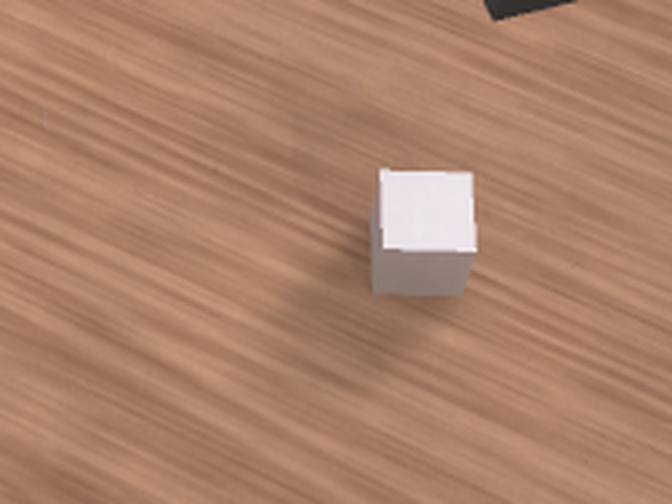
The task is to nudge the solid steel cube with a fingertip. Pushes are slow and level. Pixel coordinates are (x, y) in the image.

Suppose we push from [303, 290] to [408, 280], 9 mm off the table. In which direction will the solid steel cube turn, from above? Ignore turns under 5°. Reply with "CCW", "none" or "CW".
CCW

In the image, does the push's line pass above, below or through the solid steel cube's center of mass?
Below it

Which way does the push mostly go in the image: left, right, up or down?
right
